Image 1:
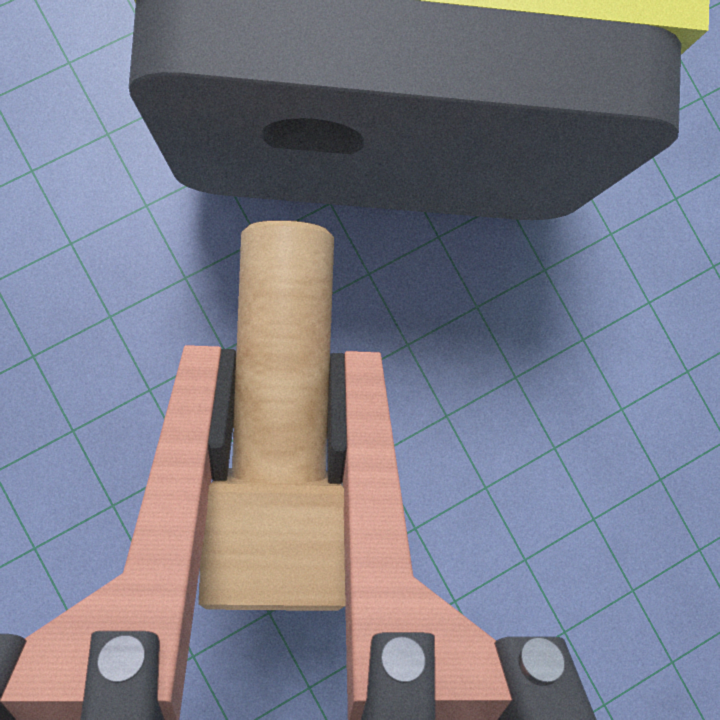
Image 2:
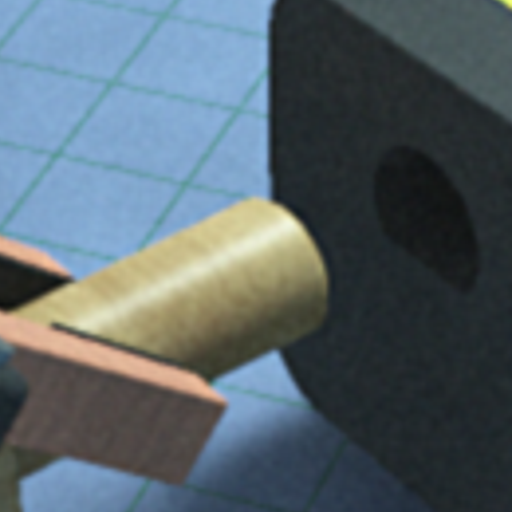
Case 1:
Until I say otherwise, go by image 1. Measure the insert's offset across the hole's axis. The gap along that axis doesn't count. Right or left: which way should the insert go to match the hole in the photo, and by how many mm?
Right, 3 mm
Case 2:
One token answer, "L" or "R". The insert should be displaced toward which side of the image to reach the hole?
R
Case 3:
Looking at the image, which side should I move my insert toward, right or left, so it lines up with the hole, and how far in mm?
Right, 3 mm
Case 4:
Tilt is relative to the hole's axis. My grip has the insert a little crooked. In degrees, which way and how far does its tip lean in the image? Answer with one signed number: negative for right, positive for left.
1.7°
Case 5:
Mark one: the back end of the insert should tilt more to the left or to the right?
left
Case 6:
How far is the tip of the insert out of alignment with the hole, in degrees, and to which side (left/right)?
1.7 degrees, left
